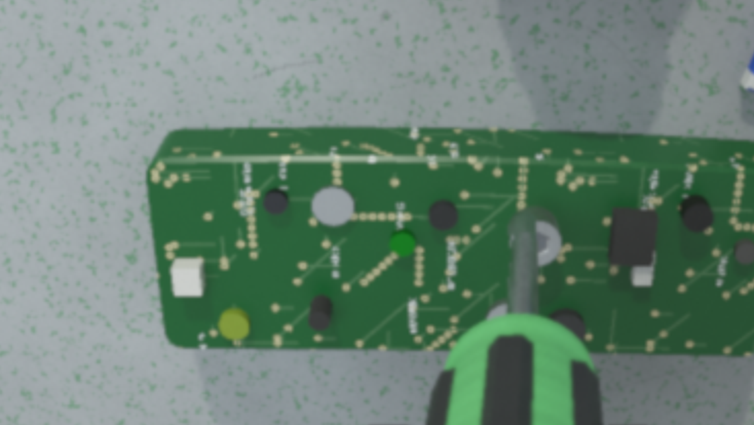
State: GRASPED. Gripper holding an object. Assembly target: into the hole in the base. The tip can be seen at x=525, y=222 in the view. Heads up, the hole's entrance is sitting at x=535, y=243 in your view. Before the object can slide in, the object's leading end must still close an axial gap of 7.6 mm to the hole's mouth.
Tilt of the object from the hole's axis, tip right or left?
Right
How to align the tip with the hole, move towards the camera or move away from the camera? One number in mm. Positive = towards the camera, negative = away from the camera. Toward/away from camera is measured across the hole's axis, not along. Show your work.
Tip at x=525, y=222, hole at x=535, y=243
Gap along the axis ≈ 7.6 mm
Pushed straight in, it lands at x=521, y=201
Its miss has a component of 44.4 px towards the camera
Scale that way ≈ 5.59 px/mm
Offset = 44.4 / 5.59 = 7.9 mm
Final answer: -7.9
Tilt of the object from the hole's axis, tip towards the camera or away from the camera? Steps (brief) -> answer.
Tip at x=525, y=222
50 mm back along its center line: x=520, y=365
If it were straight, that would be at x=558, y=415
The difference has a component of 52.6 px towards the camera
At about 7.28 px/mm, that's 52.6 / 7.28 = 7.2 mm
Its back end leans asin(7.2 / 50) = 8° that way, so its tip points away from the camera
Final answer: Away
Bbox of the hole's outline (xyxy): [523, 232, 548, 255]
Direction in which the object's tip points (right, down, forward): [0.09, -0.49, 0.87]
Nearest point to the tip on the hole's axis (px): x=540, y=266
